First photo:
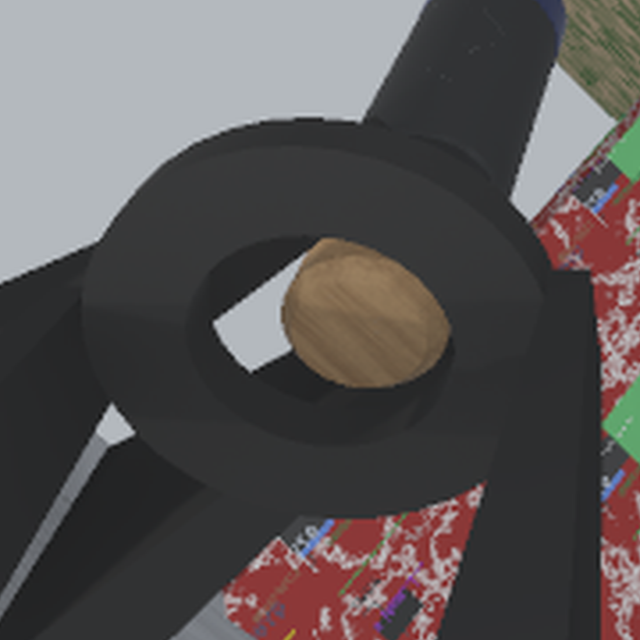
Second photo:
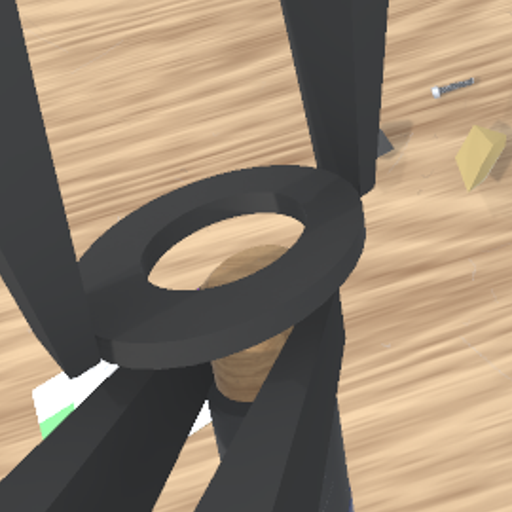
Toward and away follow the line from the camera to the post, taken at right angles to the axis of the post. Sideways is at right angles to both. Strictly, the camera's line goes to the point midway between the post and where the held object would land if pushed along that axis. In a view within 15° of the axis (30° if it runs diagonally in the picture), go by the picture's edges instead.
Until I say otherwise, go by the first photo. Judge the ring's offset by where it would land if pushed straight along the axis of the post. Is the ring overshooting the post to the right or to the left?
left
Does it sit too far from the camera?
No.
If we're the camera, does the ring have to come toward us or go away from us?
away from us
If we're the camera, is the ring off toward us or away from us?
toward us
